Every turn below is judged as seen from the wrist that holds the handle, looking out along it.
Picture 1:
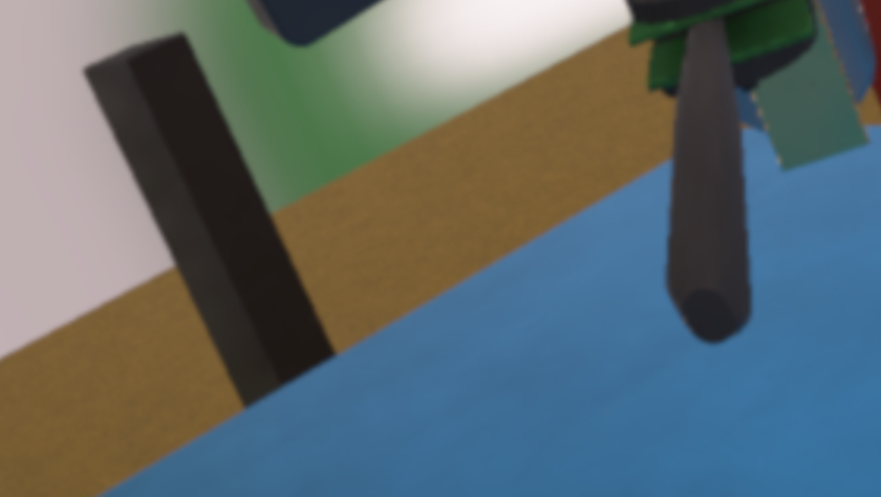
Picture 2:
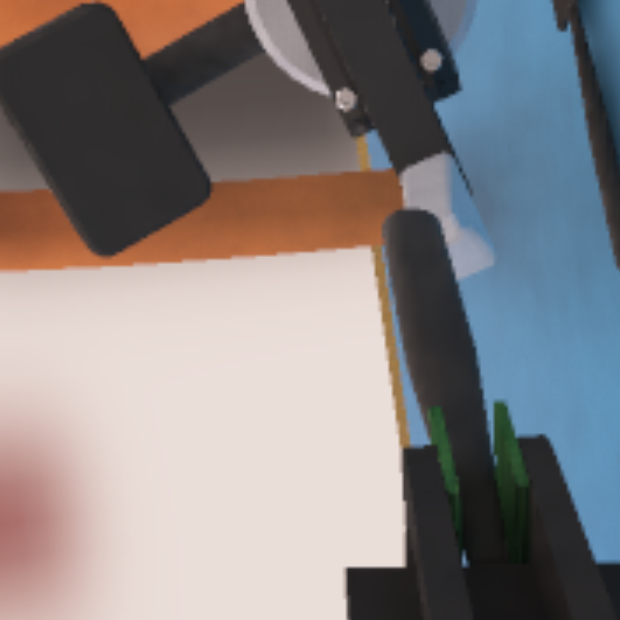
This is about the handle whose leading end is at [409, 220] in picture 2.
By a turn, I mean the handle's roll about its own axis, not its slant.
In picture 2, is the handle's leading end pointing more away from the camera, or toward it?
away
